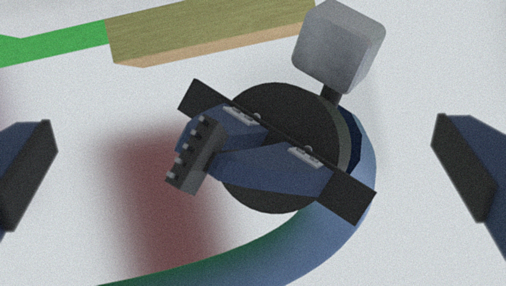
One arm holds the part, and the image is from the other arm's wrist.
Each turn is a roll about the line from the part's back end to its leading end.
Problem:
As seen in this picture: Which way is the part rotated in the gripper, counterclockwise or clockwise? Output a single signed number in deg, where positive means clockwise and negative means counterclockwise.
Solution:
-5

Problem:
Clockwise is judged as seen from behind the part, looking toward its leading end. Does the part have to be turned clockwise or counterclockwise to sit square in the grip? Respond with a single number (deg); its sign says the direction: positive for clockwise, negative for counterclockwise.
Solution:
-5

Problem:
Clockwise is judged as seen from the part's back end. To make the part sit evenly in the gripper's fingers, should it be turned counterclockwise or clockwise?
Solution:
Counterclockwise

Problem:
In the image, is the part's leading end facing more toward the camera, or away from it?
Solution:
Toward

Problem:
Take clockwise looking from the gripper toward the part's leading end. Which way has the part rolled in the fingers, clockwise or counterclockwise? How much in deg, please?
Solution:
5° clockwise
